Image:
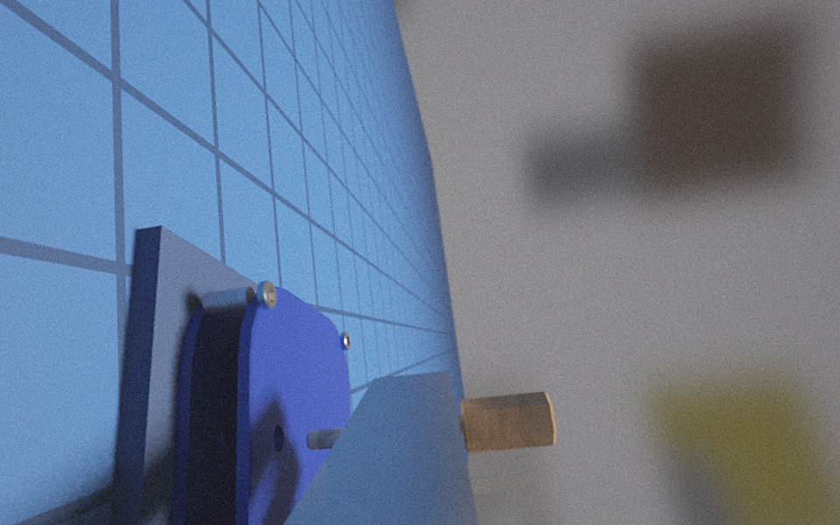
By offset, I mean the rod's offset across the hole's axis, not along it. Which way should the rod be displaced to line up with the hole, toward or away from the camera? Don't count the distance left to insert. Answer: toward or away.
toward
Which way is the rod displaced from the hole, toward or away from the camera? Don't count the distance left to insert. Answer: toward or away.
away
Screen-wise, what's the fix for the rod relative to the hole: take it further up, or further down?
Take it further up on the screen.
